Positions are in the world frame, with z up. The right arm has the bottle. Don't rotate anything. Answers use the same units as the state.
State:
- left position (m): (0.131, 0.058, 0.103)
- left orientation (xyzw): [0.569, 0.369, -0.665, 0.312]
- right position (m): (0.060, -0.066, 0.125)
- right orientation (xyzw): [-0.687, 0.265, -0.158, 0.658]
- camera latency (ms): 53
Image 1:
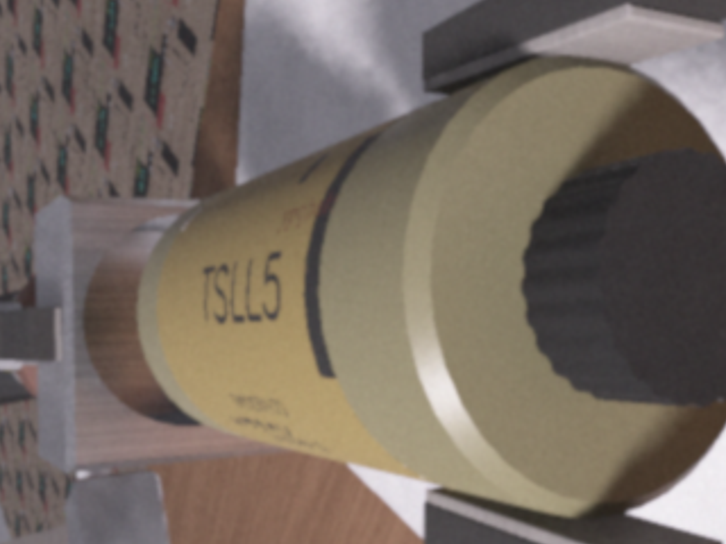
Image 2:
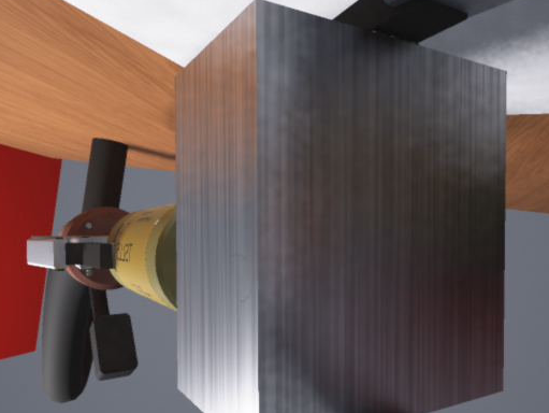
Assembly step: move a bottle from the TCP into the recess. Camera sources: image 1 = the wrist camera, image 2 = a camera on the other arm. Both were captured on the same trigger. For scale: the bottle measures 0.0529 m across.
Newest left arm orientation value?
[0.569, 0.369, -0.665, 0.312]

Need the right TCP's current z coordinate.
0.125 m
